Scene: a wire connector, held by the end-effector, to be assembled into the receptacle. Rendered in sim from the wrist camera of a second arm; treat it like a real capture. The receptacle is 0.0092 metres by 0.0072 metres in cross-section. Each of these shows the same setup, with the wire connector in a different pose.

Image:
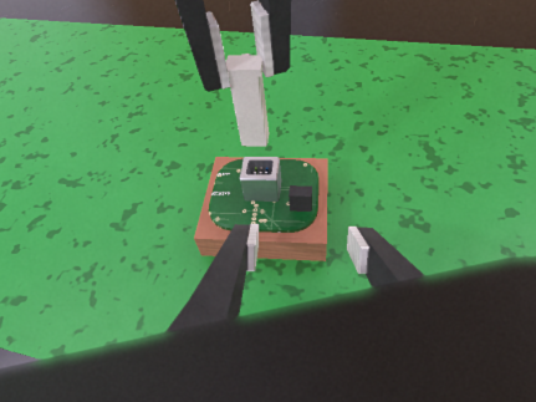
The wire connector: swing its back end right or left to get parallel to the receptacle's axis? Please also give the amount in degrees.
left, 0.1°
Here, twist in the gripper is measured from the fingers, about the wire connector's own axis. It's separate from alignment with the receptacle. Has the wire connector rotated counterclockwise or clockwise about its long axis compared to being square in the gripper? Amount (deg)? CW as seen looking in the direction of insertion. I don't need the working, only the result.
clockwise, 23.9°
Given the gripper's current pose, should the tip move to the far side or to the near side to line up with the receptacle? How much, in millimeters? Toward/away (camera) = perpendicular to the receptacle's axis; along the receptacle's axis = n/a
0 mm
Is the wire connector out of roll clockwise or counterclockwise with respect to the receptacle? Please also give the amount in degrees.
0.0°
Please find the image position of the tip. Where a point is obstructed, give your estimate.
[255, 139]

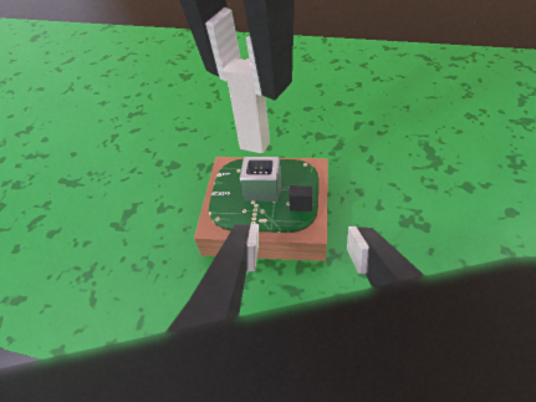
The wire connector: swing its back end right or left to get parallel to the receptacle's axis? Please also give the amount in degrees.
left, 0.6°
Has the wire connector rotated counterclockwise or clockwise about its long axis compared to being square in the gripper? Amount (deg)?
counterclockwise, 14.2°
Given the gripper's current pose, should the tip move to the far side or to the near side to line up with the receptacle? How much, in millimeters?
far side, 2 mm
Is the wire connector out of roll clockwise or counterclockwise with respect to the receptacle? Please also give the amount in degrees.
clockwise, 15.3°
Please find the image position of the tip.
[255, 145]

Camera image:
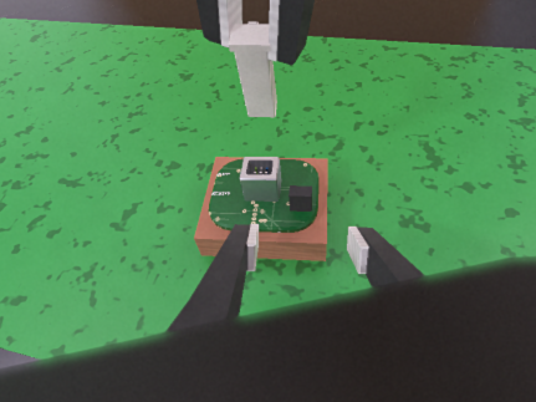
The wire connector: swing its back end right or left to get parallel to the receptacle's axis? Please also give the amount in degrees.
right, 1.5°
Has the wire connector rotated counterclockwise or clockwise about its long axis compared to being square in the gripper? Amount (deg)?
counterclockwise, 16.9°
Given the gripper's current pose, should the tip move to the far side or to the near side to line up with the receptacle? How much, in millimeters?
near side, 1 mm
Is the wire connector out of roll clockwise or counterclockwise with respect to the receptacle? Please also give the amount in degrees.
clockwise, 0.7°
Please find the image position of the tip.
[262, 109]

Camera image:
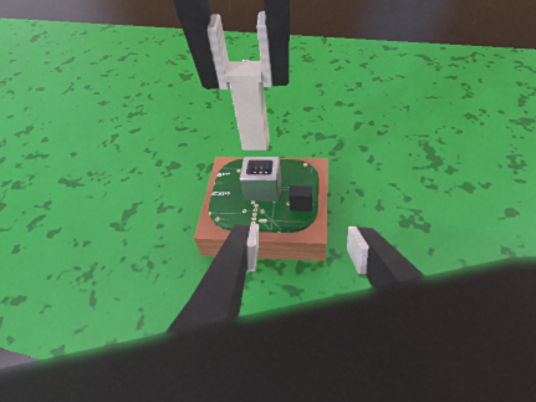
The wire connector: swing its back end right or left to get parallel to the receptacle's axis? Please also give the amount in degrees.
0.0°
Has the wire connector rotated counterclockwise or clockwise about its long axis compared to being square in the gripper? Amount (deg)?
clockwise, 3.6°
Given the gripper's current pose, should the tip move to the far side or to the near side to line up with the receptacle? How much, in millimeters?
0 mm
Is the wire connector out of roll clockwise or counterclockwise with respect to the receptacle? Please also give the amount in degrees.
0.0°
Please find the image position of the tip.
[256, 143]
